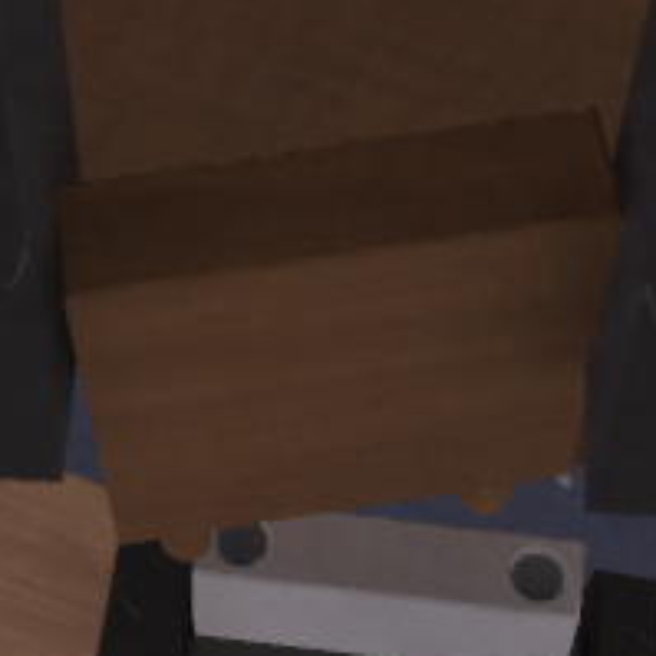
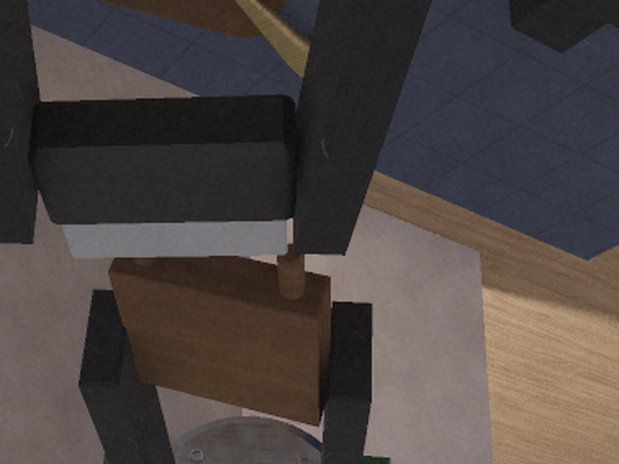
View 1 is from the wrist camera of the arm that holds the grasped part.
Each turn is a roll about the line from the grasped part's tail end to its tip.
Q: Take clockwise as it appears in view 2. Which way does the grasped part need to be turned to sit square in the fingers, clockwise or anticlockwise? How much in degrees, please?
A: Anticlockwise, 12.5°

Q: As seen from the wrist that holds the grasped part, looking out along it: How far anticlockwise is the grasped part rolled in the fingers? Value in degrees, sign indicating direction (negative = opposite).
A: 12.5
